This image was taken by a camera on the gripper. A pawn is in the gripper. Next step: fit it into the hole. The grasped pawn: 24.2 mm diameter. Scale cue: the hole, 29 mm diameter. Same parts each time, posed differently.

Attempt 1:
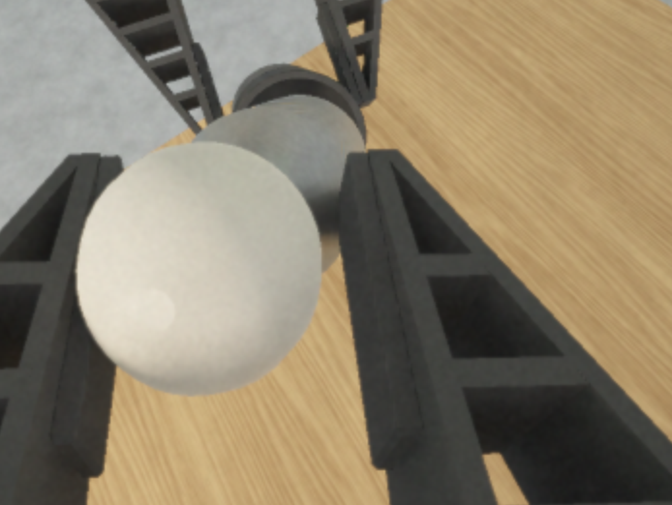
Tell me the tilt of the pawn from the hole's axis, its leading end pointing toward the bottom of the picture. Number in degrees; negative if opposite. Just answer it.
1.6

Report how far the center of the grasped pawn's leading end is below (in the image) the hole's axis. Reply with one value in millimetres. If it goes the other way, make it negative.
-0.8

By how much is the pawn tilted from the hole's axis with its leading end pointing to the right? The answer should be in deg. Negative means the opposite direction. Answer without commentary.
15.2

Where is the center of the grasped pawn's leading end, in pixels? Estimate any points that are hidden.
(301, 159)

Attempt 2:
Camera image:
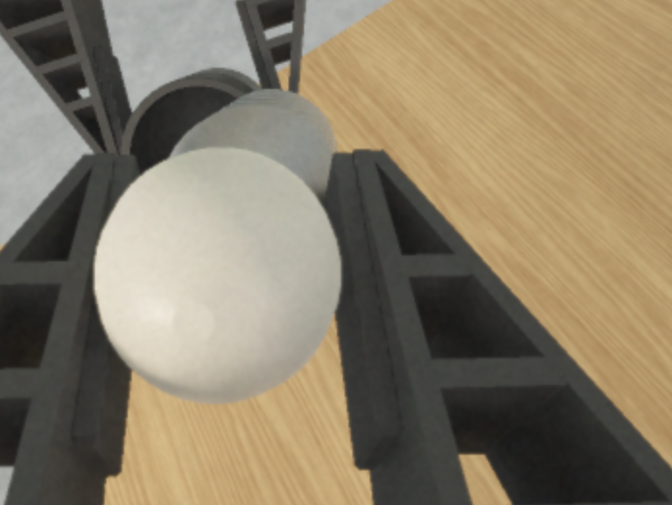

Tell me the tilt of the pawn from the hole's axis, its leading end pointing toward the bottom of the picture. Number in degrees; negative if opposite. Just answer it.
0.1

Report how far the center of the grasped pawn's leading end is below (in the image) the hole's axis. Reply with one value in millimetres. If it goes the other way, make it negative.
-2.6

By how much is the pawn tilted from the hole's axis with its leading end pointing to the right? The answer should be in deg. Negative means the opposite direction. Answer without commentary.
5.3

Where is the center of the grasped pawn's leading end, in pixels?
(272, 152)

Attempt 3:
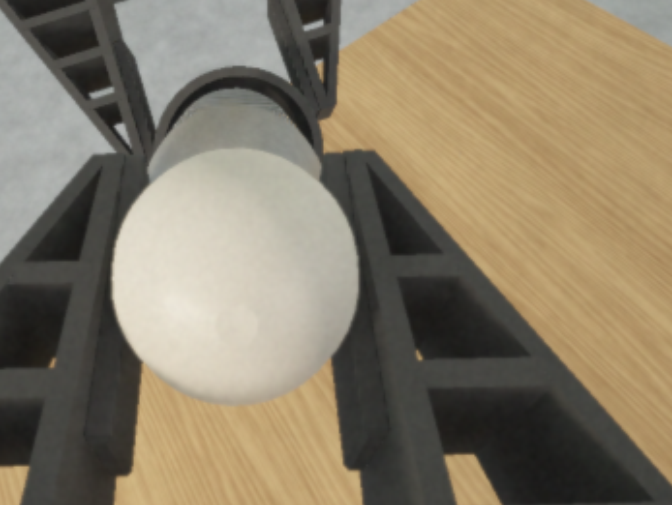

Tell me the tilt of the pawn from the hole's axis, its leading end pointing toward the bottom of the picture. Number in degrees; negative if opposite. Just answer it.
-4.8

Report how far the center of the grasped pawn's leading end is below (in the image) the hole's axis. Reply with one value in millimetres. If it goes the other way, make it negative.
0.0

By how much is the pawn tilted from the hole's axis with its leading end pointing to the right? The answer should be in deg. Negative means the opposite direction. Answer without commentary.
1.5

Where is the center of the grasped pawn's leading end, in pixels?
(234, 151)

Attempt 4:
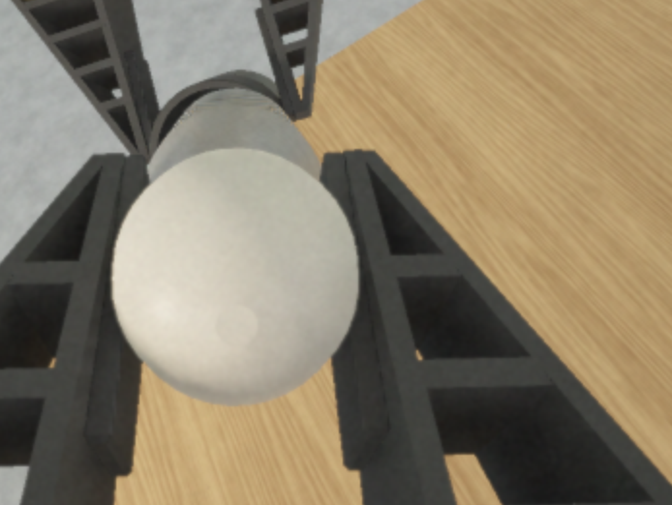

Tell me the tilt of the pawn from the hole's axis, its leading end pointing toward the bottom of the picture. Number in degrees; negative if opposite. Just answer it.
0.0

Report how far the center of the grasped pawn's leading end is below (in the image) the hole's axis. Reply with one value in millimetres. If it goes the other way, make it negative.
-3.9

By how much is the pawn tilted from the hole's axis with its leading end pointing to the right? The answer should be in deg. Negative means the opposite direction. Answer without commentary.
-6.5

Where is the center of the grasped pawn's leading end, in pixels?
(234, 151)

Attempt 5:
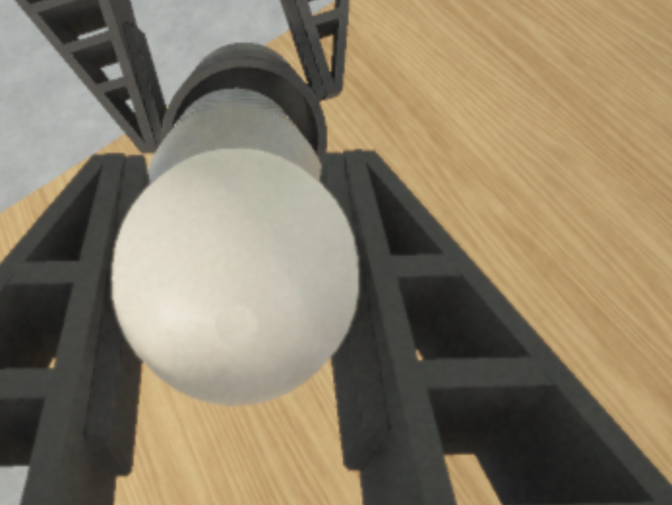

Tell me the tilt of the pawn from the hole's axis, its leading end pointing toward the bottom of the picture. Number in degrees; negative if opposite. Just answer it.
3.4

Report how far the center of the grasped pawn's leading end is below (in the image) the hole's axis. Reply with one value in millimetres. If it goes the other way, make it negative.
1.4

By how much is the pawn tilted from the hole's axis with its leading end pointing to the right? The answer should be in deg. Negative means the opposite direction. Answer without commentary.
-1.0

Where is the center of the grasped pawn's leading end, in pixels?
(234, 151)

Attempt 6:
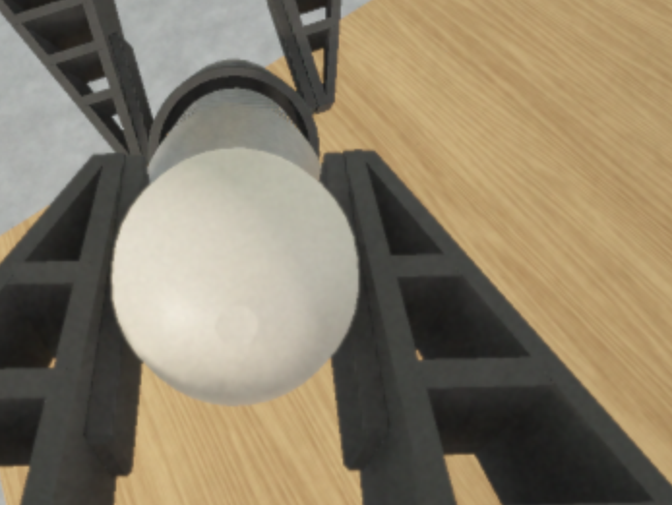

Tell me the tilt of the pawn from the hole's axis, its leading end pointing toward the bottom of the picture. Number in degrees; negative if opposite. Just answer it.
0.0

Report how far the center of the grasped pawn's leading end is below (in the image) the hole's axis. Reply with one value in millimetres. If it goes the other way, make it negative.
0.0

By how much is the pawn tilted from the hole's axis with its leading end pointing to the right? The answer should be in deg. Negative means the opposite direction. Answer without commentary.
0.0

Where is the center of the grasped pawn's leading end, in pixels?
(234, 151)

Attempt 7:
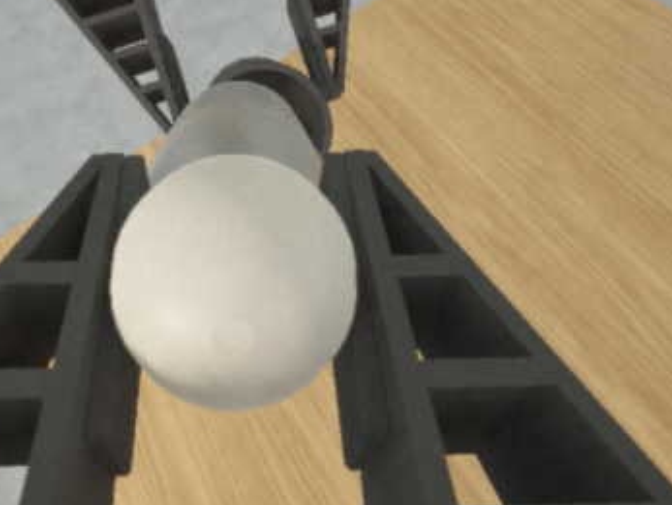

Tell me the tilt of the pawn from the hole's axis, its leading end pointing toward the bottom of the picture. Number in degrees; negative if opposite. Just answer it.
-1.9

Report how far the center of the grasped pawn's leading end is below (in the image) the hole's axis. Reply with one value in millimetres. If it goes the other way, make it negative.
-1.4

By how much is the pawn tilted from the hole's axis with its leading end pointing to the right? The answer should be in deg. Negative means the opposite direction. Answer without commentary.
0.8

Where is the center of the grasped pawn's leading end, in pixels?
(238, 143)

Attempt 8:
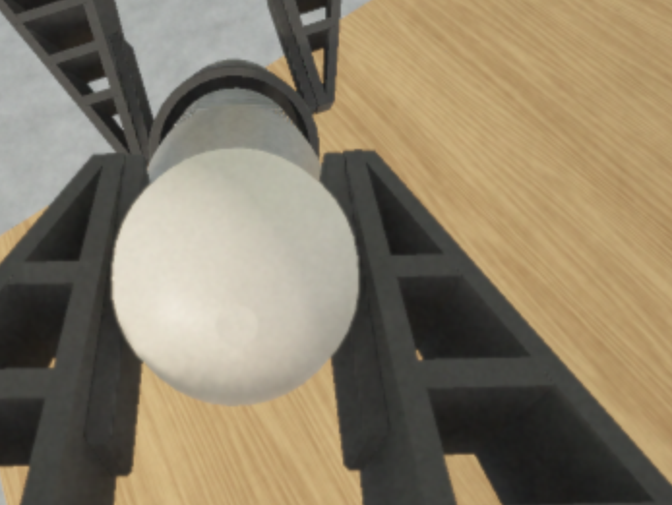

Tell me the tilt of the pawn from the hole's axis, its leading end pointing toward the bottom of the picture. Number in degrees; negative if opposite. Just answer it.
0.0

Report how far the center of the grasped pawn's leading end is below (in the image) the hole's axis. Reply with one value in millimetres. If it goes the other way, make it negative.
0.0

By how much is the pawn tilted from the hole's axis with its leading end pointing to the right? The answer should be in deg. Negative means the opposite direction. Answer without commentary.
0.0

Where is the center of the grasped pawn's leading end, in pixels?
(234, 151)
